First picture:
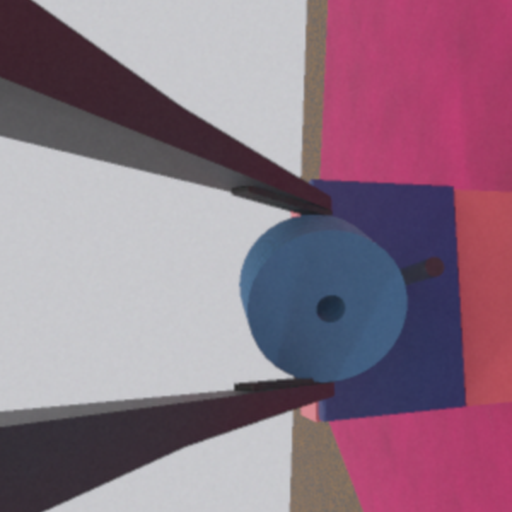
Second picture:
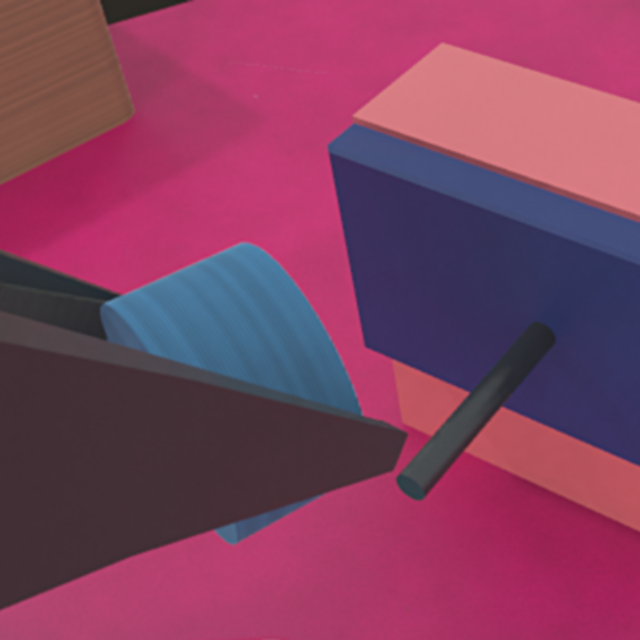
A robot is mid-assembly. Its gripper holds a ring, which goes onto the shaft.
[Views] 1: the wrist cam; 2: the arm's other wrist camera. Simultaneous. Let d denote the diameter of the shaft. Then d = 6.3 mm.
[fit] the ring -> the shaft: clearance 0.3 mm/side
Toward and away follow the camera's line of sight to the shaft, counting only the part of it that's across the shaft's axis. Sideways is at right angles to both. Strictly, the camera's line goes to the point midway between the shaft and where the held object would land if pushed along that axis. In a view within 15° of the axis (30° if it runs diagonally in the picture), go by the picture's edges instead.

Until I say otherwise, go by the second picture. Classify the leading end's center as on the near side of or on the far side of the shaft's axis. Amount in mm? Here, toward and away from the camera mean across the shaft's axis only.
near side, 29.8 mm
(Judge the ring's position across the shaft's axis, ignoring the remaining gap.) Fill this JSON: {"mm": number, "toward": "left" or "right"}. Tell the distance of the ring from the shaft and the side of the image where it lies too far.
{"mm": 26.8, "toward": "left"}
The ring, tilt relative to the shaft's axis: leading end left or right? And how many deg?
right, 18°
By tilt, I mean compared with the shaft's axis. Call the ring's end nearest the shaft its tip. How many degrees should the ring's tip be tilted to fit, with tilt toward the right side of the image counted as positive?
-18°
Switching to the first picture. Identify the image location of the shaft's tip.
(434, 266)
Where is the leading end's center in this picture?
(314, 284)
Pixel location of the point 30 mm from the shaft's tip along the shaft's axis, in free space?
(474, 253)
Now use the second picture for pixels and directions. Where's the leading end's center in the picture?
(300, 361)
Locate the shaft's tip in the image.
(410, 487)
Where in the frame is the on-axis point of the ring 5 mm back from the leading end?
(271, 375)
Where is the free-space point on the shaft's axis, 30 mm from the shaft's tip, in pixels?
(304, 611)
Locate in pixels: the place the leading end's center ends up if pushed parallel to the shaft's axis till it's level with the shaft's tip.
(351, 311)
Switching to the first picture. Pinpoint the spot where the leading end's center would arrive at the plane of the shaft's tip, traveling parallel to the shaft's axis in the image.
(306, 288)
